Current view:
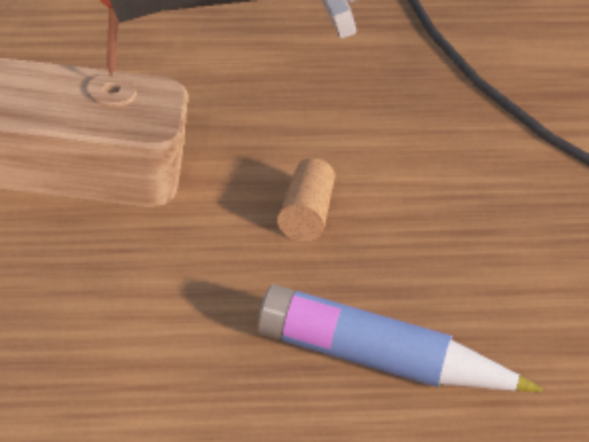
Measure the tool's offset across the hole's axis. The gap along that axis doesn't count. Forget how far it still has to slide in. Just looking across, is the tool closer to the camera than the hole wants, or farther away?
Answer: farther away

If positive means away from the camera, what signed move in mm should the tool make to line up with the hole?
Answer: -2.5 mm
